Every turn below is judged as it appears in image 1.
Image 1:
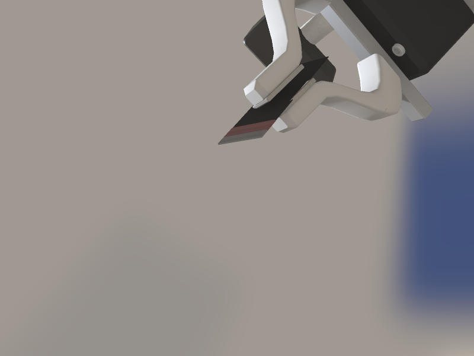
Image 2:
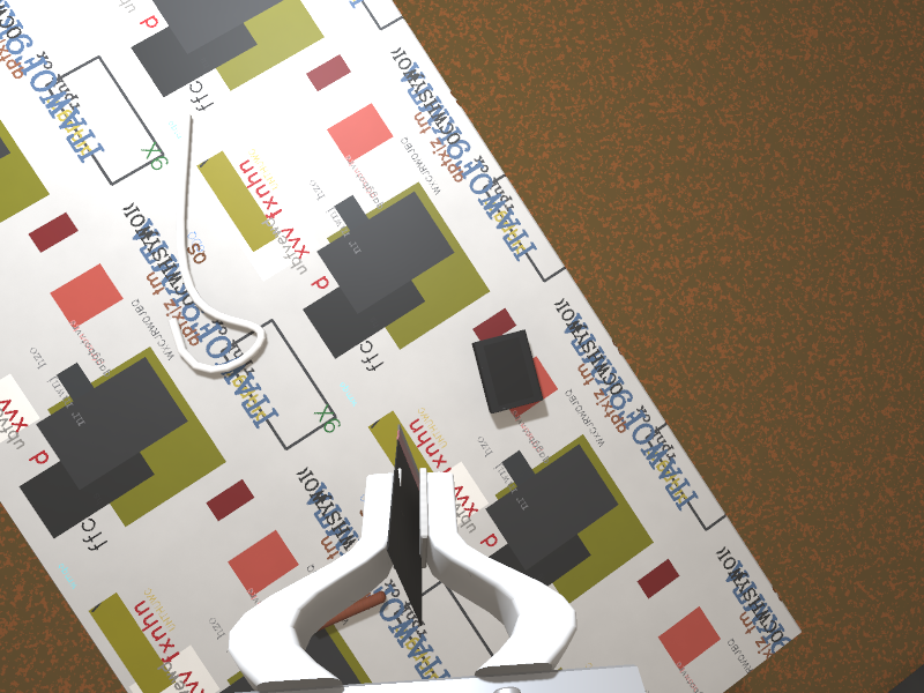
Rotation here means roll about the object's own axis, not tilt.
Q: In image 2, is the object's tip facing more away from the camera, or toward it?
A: away
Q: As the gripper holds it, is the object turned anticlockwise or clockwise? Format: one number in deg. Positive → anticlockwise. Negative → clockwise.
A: -20
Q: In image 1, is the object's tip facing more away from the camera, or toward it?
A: toward
